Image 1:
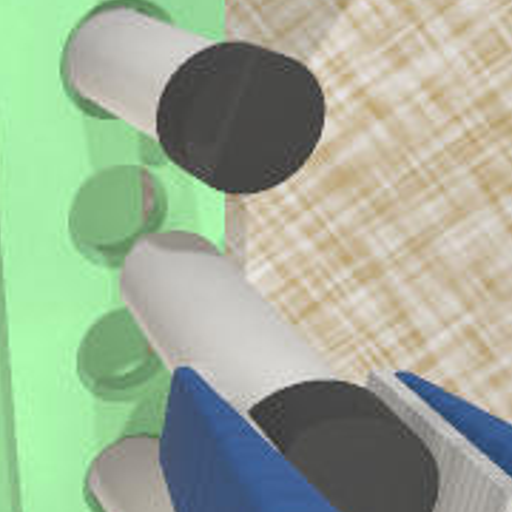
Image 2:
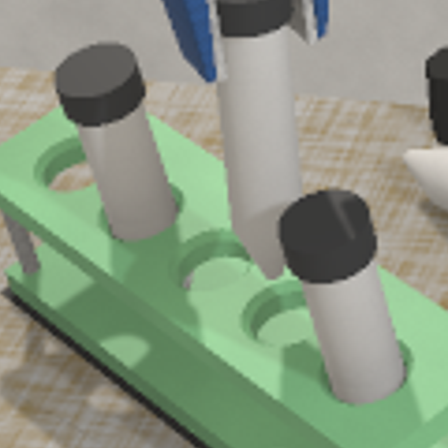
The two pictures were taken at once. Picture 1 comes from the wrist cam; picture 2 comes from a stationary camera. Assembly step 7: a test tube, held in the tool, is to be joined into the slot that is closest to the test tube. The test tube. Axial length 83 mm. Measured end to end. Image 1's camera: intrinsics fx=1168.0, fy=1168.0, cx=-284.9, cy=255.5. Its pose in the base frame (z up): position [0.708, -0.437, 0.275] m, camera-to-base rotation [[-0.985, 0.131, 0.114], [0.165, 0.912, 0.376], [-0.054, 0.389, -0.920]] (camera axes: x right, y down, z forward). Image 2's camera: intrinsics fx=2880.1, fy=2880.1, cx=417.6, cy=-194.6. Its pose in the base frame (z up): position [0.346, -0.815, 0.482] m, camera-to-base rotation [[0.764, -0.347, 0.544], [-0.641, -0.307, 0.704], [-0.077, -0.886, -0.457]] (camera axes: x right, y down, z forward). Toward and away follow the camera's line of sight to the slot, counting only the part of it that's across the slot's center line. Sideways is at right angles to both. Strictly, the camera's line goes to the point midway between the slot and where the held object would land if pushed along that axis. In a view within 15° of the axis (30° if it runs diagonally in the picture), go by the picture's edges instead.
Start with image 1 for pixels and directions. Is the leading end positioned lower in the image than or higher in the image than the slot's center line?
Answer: Lower
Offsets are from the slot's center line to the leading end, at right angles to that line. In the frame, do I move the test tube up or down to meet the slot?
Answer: up
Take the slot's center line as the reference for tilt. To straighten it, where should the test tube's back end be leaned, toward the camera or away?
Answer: It should be leaned away from the camera.
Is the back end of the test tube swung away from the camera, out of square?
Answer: No
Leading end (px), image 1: [145, 246]
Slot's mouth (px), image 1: [125, 213]
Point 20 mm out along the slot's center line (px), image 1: [174, 251]
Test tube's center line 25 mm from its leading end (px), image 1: [188, 300]
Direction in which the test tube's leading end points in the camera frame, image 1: [0.06, -0.36, 0.93]
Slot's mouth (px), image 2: [286, 312]
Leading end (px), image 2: [273, 274]
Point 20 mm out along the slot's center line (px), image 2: [267, 251]
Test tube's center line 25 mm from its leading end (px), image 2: [264, 188]
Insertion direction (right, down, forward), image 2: [0.20, 0.82, 0.54]
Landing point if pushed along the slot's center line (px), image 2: [283, 306]
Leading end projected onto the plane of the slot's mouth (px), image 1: [121, 226]
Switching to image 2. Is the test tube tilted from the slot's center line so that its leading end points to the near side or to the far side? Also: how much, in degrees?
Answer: 2.6° to the near side
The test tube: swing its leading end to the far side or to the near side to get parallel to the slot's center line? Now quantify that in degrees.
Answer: 2.6° to the far side
